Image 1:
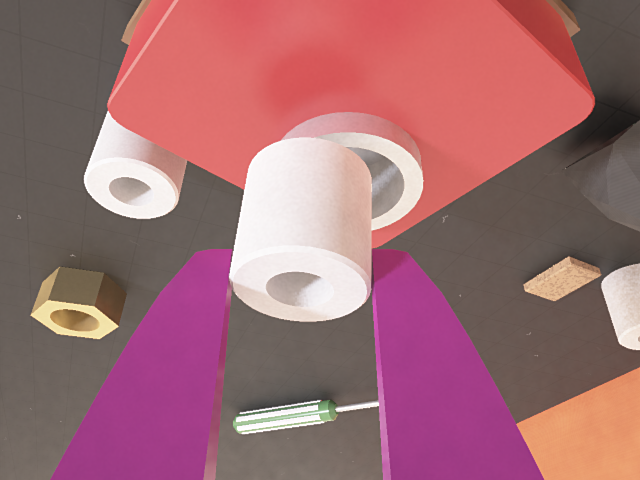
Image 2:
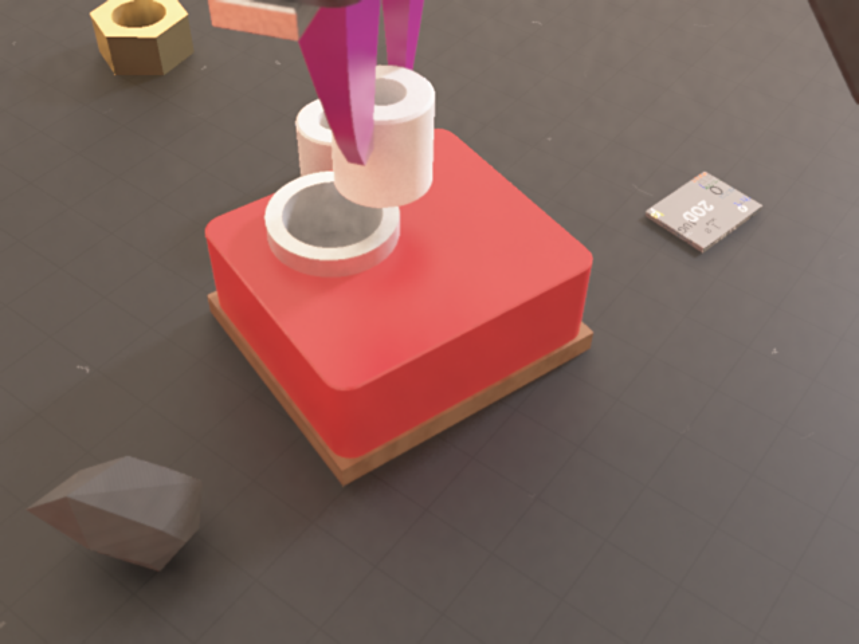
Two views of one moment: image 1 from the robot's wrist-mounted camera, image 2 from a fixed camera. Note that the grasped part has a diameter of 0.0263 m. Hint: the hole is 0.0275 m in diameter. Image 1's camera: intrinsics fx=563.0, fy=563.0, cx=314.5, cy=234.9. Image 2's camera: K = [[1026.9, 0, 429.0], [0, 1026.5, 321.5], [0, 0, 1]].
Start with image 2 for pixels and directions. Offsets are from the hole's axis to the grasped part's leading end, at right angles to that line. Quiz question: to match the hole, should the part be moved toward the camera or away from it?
Toward it

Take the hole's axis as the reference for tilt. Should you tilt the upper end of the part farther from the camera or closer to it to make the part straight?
closer

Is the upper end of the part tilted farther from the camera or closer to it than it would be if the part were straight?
farther

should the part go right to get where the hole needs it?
no

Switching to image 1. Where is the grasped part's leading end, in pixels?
(309, 182)

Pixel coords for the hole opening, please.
(346, 188)

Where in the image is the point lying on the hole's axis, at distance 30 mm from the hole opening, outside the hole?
(347, 298)

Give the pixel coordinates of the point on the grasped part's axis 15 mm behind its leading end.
(304, 240)

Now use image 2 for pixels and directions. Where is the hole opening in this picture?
(332, 213)

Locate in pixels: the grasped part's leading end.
(382, 176)

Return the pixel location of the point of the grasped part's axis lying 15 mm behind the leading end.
(382, 129)

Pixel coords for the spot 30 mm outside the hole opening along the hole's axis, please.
(325, 122)

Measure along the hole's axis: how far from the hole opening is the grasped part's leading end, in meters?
0.0090 m

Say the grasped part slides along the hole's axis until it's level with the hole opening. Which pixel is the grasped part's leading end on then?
(383, 202)

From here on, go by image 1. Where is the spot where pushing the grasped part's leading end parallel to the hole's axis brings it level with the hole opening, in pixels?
(310, 152)

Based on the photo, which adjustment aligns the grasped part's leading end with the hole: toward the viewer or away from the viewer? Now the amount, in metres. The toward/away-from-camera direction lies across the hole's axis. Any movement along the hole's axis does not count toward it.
Away, 0.0119 m

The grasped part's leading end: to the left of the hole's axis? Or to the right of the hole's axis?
Left

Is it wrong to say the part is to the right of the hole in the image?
Yes
